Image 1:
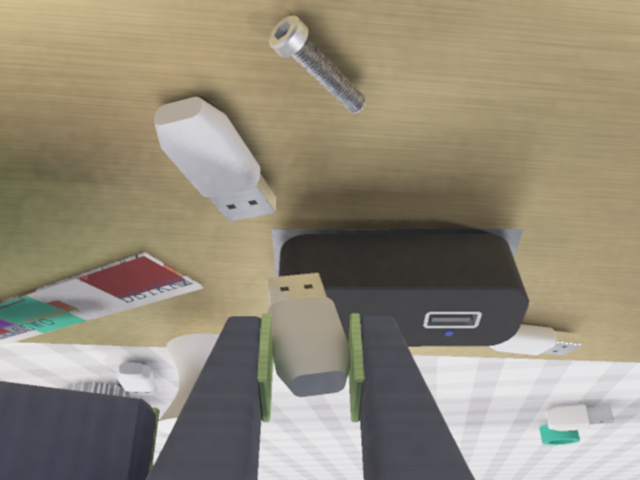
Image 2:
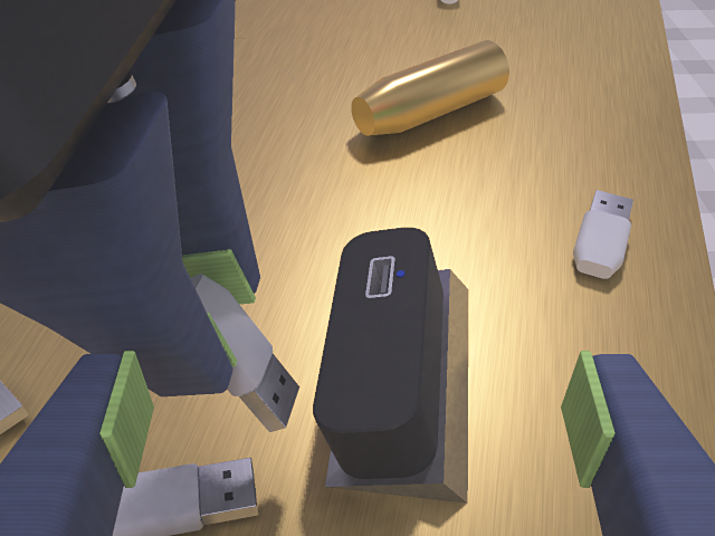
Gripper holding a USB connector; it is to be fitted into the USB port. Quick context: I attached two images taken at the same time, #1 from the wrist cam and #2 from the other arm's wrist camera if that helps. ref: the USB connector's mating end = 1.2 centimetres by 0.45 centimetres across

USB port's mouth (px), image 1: x=452, y=319
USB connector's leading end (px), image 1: x=293, y=283
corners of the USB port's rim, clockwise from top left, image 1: x=429, y=313, x=478, y=313, x=474, y=325, x=426, y=325
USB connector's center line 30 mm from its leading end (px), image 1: x=314, y=366
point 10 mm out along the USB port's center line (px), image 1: x=459, y=352
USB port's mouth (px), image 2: x=380, y=276
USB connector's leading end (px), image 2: x=285, y=409
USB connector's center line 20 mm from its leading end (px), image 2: x=231, y=344
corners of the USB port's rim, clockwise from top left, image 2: x=373, y=260, x=391, y=258, x=387, y=293, x=368, y=295
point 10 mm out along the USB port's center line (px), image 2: x=370, y=247
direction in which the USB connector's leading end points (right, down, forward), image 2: [0.50, 0.74, 0.44]
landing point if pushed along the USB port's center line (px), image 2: x=289, y=416
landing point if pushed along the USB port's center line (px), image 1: x=293, y=275
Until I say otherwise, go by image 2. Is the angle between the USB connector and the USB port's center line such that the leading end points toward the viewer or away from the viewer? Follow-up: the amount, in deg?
toward, 15 degrees
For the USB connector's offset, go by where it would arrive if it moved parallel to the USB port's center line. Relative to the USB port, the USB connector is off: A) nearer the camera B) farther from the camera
A
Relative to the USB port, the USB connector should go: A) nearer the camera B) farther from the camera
B
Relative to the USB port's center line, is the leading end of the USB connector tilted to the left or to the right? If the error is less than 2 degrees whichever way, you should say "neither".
right
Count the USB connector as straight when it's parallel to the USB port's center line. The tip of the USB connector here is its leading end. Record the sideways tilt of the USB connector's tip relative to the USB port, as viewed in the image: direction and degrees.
Right, 11°
